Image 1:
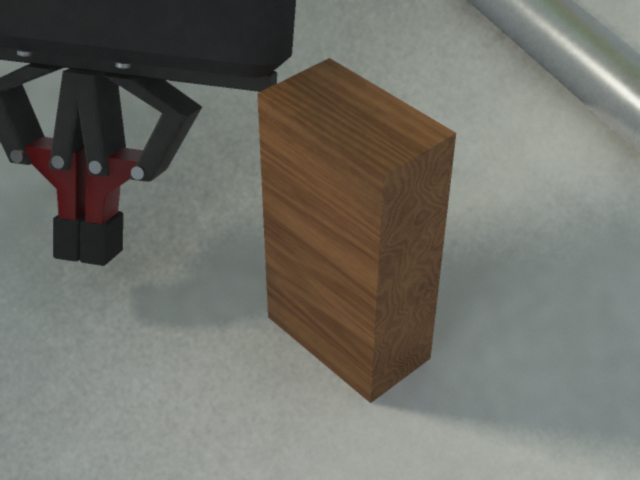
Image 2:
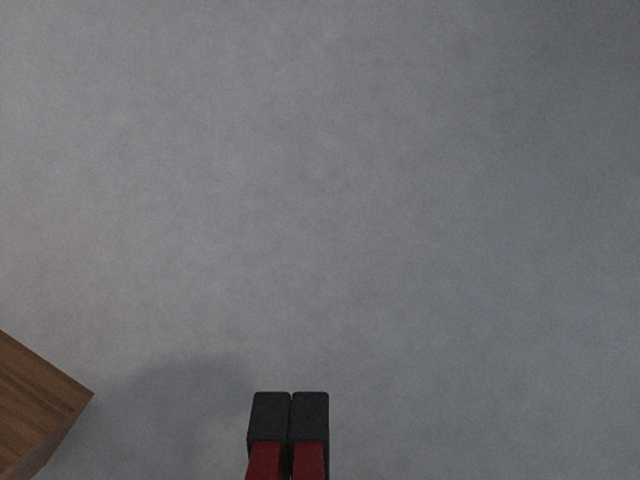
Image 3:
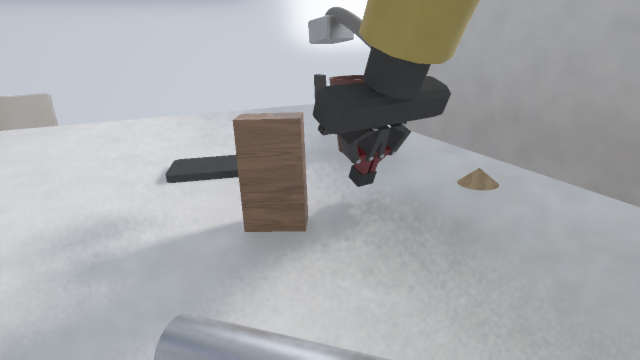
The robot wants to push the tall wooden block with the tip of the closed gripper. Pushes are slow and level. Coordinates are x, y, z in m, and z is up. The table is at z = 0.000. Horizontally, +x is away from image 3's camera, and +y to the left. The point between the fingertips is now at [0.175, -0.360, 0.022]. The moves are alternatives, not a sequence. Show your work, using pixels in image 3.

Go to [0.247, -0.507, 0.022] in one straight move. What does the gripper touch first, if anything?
Path of the gripper's tip: [360, 180] to [479, 156]
Height above the table: 0.022 m to 0.022 m
Nothing is in the way.
Answer: Nothing

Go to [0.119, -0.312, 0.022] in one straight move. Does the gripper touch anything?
Path of the gripper's tip: [360, 180] to [312, 202]
Height above the table: 0.022 m to 0.022 m
After 0.015 m, the body of the gripper hits the tall wooden block at [300, 117].
Answer: Yes
